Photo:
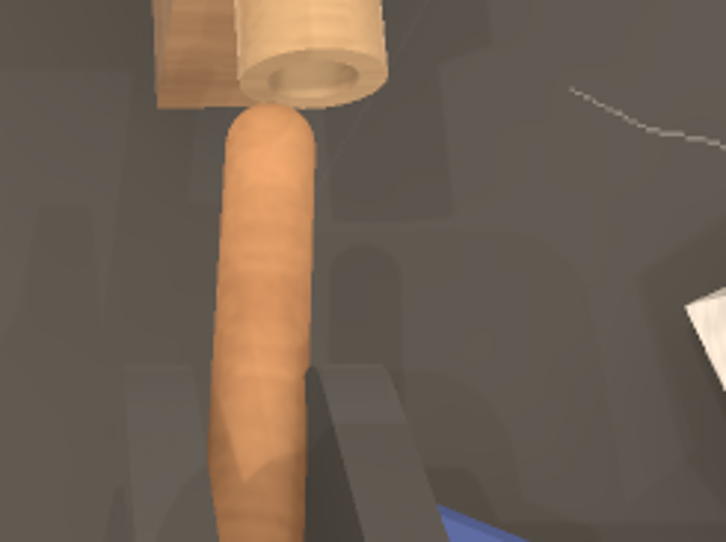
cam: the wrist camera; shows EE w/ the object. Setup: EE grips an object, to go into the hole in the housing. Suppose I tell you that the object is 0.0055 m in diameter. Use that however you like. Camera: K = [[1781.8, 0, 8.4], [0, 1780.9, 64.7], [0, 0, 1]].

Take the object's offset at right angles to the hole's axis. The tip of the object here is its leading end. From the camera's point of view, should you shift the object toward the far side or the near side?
The far side
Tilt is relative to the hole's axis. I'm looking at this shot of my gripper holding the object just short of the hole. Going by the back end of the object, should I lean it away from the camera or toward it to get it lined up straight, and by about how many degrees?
Away from the camera, 10°
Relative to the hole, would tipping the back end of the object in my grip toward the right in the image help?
Yes
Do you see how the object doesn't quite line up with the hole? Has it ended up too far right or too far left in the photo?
It's ended up too far left.
